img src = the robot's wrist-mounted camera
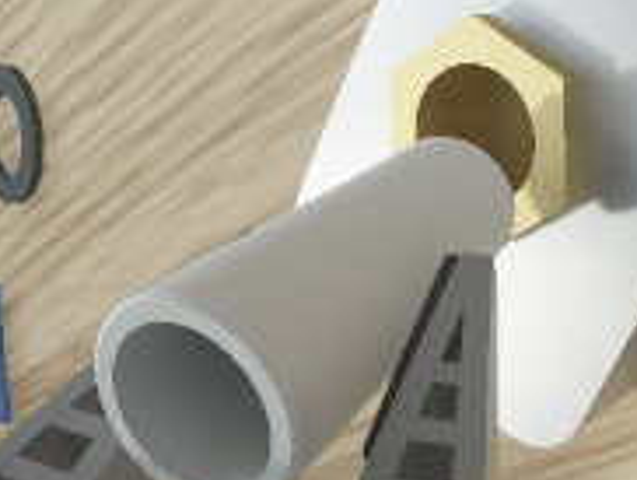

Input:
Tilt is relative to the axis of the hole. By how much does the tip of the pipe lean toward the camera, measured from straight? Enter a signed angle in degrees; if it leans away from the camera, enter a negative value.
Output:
-16°
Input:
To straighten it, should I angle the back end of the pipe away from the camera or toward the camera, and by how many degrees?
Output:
Away from the camera, 16 degrees
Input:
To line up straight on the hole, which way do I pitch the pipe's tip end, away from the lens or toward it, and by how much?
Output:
Toward the lens, 16°
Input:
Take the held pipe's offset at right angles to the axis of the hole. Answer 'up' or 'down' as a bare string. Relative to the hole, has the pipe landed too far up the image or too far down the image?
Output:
down
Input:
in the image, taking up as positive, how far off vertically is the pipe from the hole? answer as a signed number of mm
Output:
-9.9 mm
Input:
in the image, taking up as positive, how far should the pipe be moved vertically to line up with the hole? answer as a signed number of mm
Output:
+9.9 mm
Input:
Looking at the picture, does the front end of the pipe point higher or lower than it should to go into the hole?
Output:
higher
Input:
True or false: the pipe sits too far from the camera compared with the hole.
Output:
False
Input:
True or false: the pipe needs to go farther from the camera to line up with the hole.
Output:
True
